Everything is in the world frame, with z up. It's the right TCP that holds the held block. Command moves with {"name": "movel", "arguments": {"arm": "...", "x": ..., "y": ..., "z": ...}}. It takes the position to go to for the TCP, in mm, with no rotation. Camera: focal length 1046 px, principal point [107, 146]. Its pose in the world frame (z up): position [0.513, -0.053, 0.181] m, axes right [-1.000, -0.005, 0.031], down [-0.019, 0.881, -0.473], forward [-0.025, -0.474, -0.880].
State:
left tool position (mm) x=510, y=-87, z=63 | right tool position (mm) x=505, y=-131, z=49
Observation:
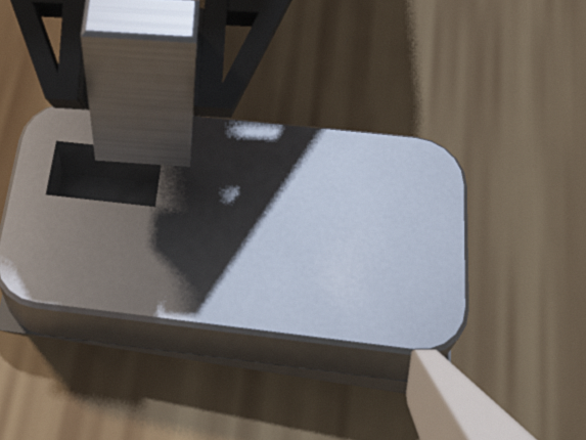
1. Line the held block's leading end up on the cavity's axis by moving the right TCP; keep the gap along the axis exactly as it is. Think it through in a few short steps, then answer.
Now at x=505, y=-131, z=49
Move by x=7, y=-1, z=-1
x: 505 + 7 = 512
y: -131 - 1 = -132
z: 49 - 1 = 48
=> {"name": "movel", "arguments": {"arm": "right", "x": 512, "y": -132, "z": 48}}
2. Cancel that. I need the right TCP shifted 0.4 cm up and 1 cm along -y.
{"name": "movel", "arguments": {"arm": "right", "x": 505, "y": -141, "z": 53}}
